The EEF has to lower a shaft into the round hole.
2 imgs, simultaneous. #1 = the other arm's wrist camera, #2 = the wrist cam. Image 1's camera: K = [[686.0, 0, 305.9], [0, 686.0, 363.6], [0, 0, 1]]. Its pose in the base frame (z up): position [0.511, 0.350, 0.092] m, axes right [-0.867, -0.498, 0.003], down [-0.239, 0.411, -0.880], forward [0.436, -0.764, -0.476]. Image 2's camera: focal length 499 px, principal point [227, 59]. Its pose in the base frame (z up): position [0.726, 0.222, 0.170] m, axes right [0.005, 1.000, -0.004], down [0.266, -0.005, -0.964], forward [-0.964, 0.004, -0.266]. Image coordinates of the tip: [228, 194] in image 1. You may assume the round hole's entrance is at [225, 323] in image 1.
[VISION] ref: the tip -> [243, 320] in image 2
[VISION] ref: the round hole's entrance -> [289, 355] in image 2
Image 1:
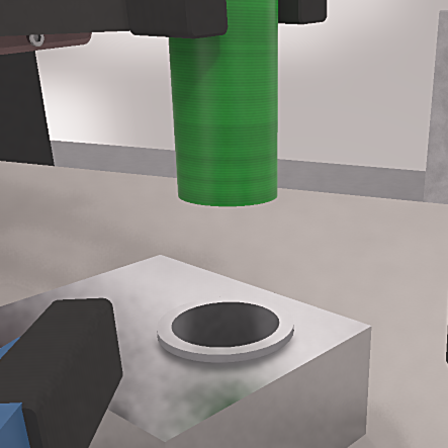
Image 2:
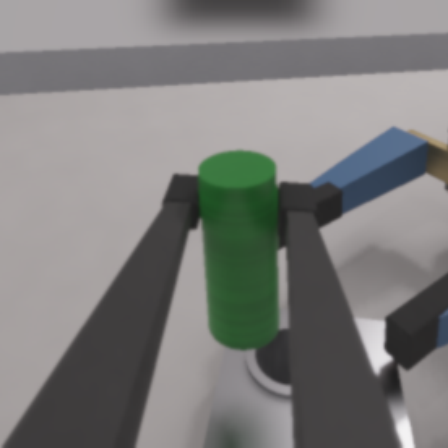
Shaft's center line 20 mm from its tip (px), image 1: [225, 98]
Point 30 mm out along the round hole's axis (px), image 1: [217, 181]
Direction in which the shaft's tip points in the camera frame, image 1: [-0.02, 0.90, 0.44]
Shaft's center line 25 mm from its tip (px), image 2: [240, 250]
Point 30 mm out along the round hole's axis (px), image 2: [292, 279]
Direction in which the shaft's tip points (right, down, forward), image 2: [0.04, 0.96, 0.27]
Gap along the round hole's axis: 22.8 mm
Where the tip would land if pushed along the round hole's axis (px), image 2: [243, 380]
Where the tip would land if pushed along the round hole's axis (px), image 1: [233, 290]
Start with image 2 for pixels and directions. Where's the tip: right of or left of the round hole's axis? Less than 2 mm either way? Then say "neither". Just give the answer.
Left
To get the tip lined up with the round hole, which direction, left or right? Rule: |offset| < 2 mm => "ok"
Right
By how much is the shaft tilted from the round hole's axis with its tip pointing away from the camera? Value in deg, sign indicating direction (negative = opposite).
0.4
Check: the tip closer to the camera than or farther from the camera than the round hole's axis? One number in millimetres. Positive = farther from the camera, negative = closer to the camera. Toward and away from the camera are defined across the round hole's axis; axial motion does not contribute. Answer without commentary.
-10.7
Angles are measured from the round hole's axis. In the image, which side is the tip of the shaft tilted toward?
Right
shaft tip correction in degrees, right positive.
-2.3
